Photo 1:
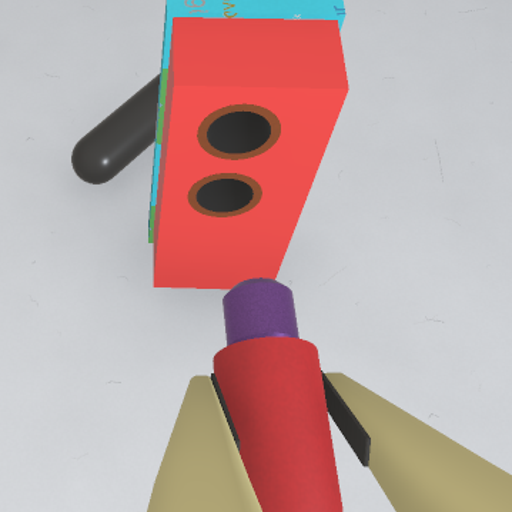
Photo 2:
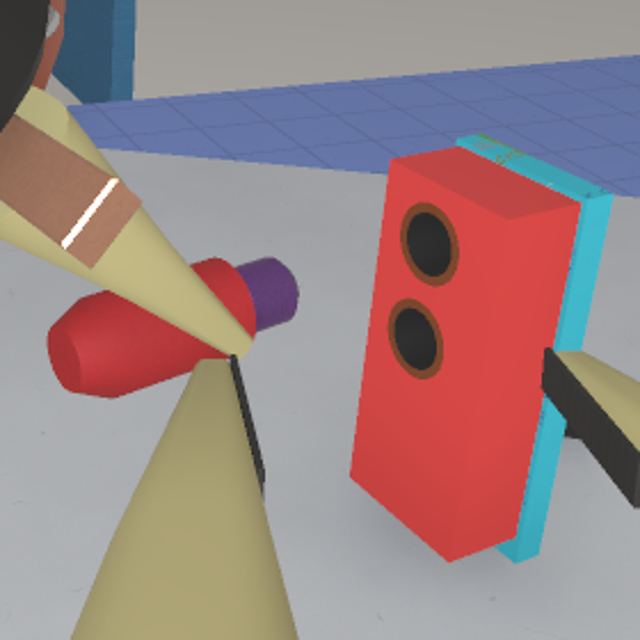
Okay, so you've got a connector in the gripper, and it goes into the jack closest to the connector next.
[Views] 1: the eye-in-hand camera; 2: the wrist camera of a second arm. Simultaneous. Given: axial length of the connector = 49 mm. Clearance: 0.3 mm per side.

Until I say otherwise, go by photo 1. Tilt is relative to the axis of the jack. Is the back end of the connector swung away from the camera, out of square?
Yes
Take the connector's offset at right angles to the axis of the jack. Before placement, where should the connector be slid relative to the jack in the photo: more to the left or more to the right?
It should be slid more to the left.
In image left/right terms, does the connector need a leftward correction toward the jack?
Yes
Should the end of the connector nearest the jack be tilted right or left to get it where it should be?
right
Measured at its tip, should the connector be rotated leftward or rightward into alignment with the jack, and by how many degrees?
Rightward, 2.7°
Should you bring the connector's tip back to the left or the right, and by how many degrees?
The right, 2.7°
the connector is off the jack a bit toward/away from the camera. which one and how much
away, 1 mm
